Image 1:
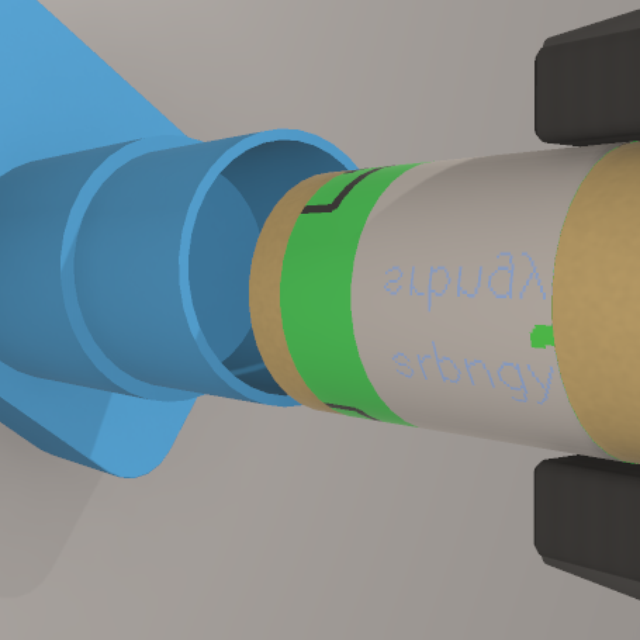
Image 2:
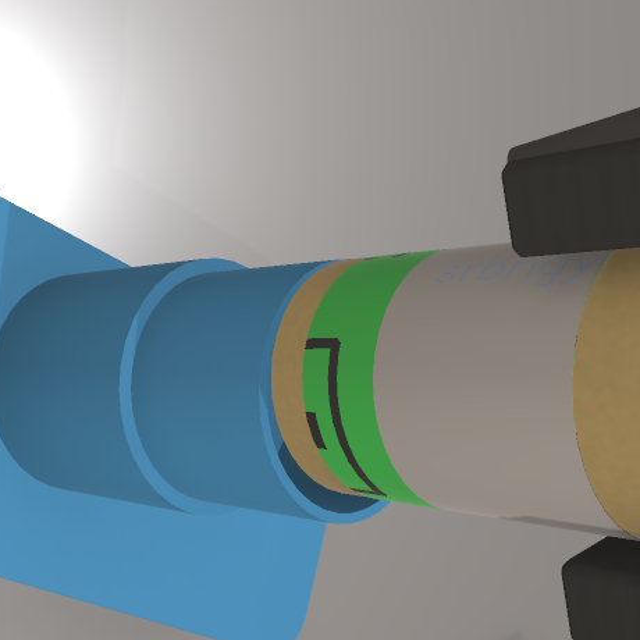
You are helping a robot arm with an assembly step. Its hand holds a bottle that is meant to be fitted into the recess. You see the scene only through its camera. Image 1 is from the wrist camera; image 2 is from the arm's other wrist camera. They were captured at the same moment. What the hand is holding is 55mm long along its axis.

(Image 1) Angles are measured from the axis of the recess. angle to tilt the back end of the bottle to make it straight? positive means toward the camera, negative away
+3.3°
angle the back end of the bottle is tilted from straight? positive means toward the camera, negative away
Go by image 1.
-3.3°
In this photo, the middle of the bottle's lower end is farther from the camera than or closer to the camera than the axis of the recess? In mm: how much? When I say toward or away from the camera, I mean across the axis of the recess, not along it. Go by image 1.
Farther, 3 mm
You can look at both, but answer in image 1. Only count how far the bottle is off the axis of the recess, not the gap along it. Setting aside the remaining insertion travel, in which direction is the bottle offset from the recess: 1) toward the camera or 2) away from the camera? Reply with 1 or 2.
2
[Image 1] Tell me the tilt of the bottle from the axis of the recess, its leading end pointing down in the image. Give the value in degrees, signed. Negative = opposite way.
-0.4
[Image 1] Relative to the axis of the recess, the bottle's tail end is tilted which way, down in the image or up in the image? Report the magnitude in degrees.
Down, 0.4 degrees
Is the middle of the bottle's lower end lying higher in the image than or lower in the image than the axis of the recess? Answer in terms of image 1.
Lower
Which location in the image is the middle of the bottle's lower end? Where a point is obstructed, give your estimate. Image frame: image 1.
(323, 291)
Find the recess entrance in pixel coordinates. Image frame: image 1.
(291, 267)
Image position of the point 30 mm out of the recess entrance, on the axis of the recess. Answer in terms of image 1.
(541, 266)
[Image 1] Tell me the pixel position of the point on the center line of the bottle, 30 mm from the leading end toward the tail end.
(595, 300)
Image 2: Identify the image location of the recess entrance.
(350, 391)
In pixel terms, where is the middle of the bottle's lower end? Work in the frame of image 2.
(342, 375)
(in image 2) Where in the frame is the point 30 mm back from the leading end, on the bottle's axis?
(612, 383)
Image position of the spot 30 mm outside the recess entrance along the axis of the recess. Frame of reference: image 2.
(622, 400)
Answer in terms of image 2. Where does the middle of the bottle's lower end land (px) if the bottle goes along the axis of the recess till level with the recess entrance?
(330, 375)
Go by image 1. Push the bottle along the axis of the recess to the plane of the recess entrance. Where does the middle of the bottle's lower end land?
(311, 291)
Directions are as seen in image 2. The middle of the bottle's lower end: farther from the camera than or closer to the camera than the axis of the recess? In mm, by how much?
Closer, 4 mm
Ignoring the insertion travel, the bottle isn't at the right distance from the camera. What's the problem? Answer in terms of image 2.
It's too close to the camera.
